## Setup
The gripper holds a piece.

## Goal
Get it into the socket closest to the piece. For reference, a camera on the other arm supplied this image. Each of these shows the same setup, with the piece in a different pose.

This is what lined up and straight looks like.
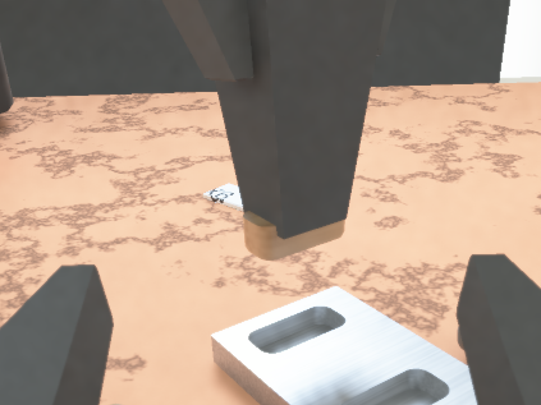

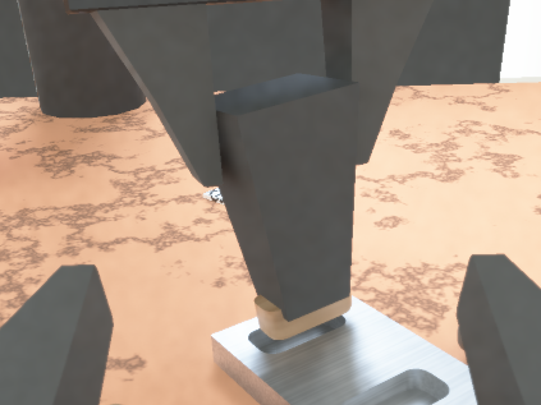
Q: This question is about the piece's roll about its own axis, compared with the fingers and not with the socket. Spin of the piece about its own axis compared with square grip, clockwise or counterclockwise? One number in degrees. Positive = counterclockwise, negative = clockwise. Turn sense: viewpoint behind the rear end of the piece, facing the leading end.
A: 9.7
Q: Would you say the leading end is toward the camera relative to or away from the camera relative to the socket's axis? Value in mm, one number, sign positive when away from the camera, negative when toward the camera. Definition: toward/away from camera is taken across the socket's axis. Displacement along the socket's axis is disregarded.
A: 2.2
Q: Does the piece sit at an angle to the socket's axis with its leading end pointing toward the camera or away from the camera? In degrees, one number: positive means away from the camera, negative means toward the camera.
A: -2.2
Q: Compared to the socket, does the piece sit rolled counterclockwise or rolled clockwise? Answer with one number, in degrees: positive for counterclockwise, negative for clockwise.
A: -5.7

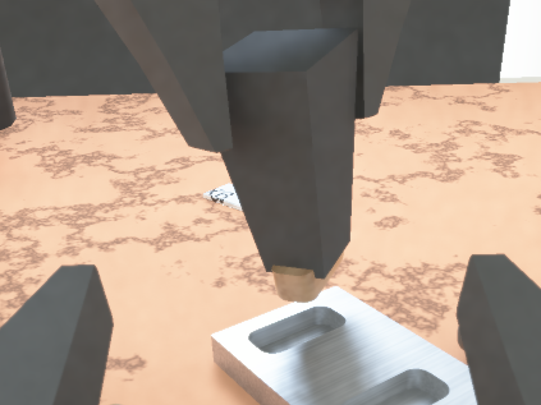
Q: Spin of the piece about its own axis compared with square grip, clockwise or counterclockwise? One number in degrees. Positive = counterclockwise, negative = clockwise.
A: 29.2
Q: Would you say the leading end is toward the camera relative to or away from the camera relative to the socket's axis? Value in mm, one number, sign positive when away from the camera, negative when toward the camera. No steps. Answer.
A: 9.7
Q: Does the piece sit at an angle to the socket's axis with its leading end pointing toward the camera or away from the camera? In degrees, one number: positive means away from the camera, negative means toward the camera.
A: 4.7
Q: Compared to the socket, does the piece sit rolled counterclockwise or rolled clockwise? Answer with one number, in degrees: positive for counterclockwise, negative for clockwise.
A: 29.2

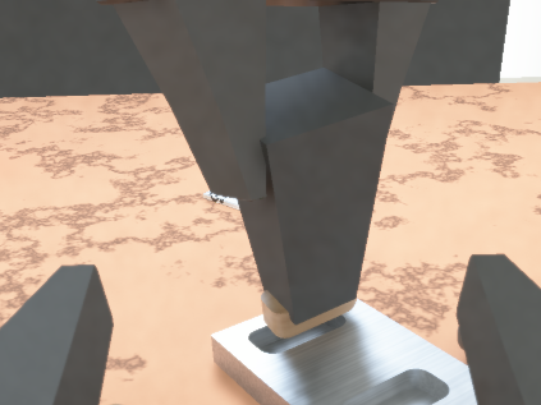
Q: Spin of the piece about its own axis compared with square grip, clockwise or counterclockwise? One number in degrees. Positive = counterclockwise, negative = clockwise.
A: -16.4
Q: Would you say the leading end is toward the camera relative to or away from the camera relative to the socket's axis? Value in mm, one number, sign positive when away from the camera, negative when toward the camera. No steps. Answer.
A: 4.7
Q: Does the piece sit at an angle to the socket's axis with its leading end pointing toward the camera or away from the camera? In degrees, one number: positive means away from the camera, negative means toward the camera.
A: 8.9
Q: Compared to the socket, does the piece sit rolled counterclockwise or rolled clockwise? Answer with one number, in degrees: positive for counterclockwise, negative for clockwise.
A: -5.7

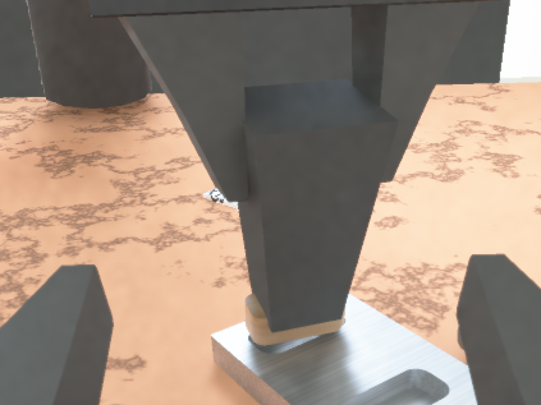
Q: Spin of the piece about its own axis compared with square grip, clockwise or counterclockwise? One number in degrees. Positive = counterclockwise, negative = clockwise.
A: 0.0
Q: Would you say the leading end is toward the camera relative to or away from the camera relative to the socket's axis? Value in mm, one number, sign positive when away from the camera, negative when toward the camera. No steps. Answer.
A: -2.3
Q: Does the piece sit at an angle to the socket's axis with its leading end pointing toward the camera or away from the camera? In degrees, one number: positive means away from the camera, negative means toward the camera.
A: 5.6
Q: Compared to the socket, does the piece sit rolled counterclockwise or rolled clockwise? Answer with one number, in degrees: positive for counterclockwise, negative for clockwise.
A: -16.3

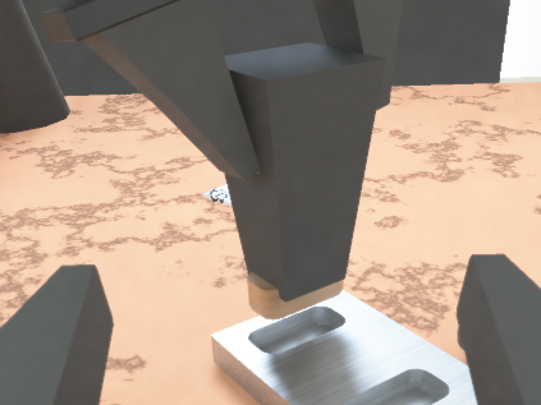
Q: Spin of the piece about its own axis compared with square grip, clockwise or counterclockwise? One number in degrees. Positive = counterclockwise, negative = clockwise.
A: 2.8
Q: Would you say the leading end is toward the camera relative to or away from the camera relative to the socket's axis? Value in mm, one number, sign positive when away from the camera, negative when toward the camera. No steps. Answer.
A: -0.3
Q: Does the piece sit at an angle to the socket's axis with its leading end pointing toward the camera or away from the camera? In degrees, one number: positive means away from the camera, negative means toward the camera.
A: 0.0
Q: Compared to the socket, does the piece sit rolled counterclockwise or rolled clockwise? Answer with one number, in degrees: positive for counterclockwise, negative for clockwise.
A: 0.0

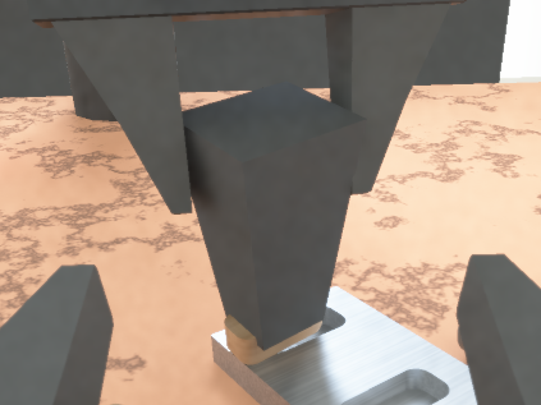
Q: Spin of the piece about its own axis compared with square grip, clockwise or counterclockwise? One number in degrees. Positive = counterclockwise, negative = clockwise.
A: 22.6
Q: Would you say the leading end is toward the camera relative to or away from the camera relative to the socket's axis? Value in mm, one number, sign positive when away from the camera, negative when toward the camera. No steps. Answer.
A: -6.7
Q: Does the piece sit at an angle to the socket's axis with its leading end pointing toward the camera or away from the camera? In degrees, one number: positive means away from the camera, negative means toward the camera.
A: 7.9
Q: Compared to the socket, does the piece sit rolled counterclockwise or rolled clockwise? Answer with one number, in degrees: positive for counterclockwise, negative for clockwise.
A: 1.5

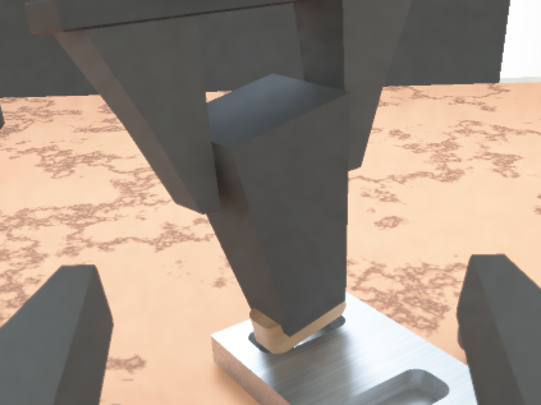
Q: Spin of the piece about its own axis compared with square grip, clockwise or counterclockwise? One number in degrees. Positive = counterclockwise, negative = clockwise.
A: 2.0
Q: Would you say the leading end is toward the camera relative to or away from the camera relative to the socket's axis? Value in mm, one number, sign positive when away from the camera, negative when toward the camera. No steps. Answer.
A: -2.0
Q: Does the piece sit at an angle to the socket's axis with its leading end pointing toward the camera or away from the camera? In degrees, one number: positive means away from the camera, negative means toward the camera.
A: 6.1
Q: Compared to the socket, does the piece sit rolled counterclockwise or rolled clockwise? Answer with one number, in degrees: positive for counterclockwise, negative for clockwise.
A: 2.0
